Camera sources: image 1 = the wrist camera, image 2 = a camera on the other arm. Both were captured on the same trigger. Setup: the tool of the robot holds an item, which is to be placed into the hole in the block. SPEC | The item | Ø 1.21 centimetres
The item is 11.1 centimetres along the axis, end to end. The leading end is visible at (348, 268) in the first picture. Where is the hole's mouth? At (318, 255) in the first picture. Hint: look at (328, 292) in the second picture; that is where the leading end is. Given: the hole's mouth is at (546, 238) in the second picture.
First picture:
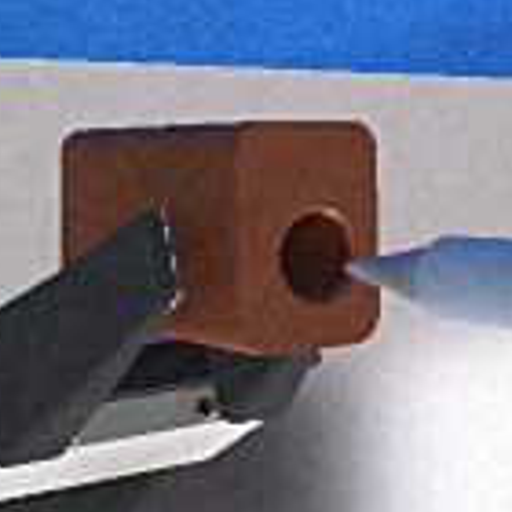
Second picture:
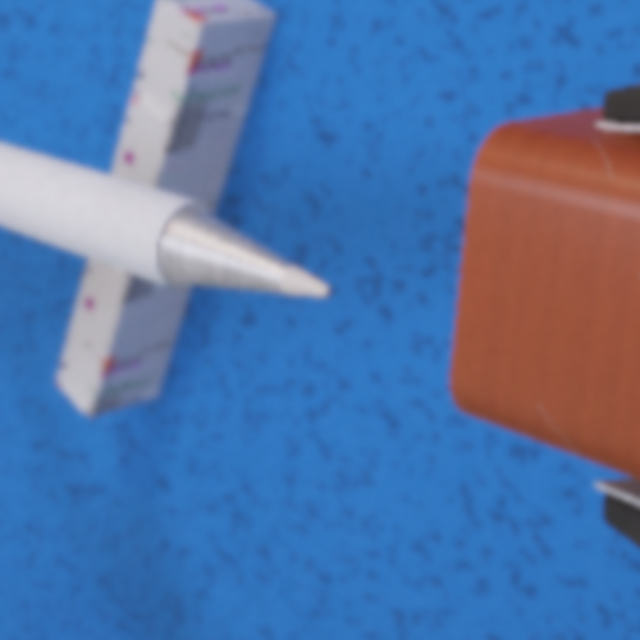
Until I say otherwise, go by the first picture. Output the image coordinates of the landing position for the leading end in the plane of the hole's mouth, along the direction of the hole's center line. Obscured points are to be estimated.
(253, 258)
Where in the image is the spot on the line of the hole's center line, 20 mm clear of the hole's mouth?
(388, 262)
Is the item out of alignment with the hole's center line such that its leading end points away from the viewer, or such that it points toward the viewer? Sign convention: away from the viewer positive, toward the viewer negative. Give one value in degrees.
0.0
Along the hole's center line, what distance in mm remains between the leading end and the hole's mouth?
27.4 mm
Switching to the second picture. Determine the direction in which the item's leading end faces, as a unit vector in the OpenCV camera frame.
[0.66, 0.15, -0.74]
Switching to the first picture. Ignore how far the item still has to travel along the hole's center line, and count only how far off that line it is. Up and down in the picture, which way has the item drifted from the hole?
Down
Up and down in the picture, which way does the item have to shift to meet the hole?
Up
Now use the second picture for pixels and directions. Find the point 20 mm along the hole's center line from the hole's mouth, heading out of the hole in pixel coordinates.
(387, 197)
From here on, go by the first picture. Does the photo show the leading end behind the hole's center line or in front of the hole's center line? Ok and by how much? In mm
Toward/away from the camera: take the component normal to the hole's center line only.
In front, 13.5 mm
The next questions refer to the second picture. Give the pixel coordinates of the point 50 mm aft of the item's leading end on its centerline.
(59, 203)
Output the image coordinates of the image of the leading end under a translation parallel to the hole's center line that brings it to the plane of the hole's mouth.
(534, 361)
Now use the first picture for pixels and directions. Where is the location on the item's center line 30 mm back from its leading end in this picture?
(479, 281)
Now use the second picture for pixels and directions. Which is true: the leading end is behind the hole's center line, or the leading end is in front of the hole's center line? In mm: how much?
Behind, 4.7 mm
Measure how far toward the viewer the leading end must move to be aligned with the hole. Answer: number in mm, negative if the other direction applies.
4.7
